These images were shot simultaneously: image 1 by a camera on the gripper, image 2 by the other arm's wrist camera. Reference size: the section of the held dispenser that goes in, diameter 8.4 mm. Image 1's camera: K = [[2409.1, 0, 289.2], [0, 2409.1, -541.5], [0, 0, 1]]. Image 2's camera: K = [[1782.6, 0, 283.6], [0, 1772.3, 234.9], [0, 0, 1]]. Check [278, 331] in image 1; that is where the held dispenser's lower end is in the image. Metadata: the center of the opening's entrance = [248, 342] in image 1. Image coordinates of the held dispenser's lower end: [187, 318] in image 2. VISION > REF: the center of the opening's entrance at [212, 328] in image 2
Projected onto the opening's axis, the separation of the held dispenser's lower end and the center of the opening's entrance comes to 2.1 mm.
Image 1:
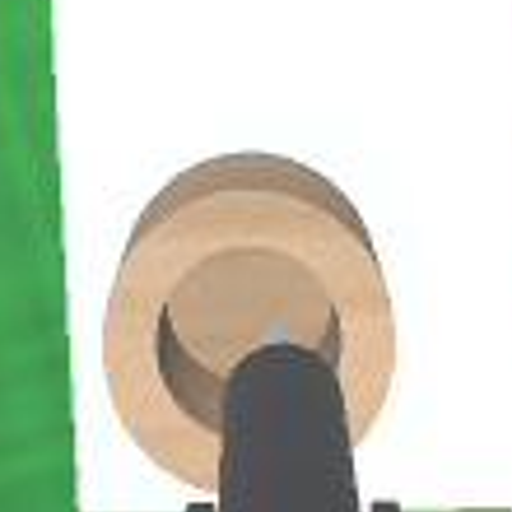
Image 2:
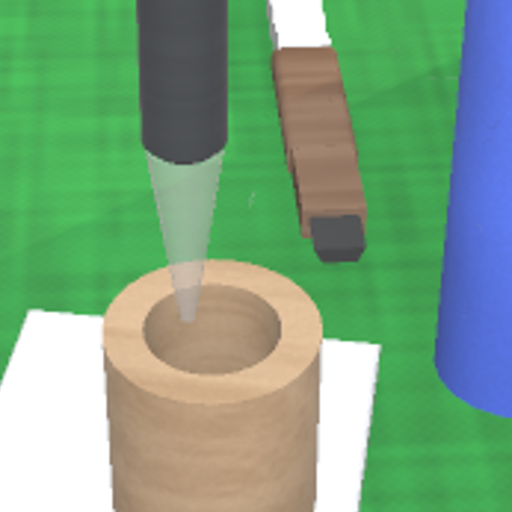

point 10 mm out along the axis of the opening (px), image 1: [248, 366]
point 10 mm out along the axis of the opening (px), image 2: [211, 260]
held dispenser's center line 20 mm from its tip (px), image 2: [185, 172]
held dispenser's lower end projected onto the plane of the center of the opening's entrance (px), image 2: [187, 332]
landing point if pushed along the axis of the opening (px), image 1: [278, 326]
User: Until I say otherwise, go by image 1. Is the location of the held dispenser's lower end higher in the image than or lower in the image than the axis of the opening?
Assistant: higher
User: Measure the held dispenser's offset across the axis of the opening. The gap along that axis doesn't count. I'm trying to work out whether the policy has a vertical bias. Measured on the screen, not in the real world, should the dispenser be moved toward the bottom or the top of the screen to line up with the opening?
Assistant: Bottom
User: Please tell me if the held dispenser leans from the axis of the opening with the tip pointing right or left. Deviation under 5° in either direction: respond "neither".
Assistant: neither
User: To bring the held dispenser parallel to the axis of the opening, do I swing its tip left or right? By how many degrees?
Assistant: 0°
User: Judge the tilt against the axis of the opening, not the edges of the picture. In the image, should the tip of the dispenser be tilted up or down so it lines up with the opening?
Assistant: down
